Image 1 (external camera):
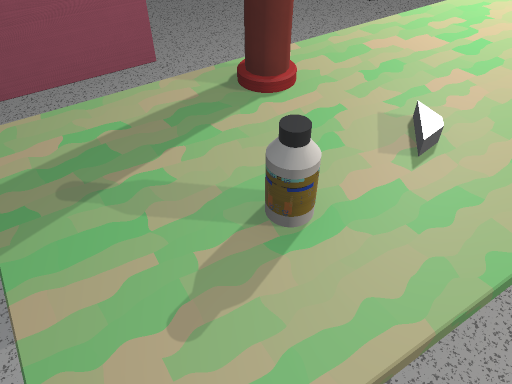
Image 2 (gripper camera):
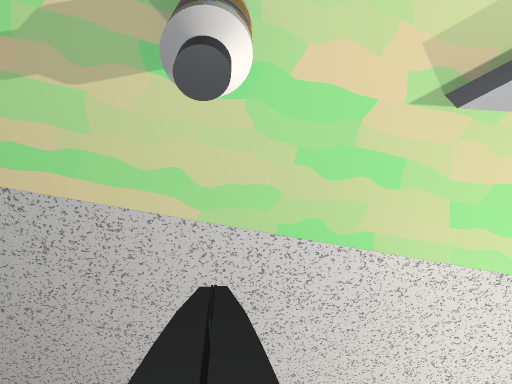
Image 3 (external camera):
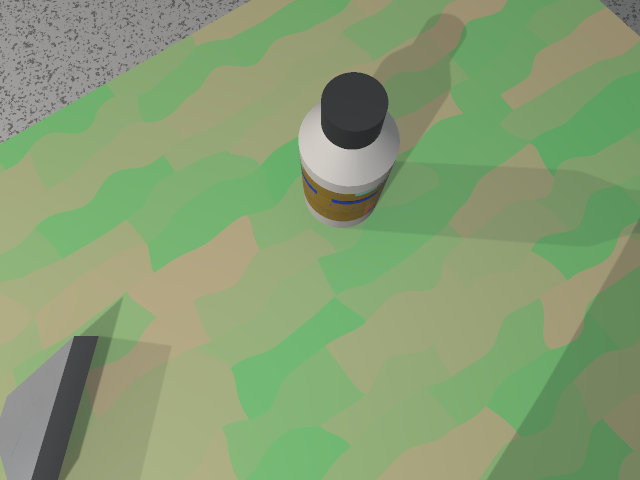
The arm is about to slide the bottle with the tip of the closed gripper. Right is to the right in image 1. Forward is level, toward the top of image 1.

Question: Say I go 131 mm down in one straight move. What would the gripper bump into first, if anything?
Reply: Nothing
